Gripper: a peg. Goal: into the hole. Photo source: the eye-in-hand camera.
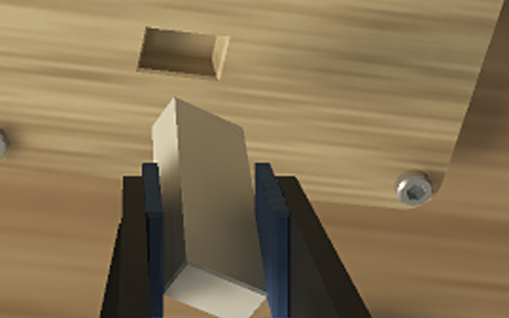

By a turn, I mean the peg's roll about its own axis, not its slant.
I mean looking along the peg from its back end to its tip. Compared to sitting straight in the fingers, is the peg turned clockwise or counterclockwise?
Clockwise
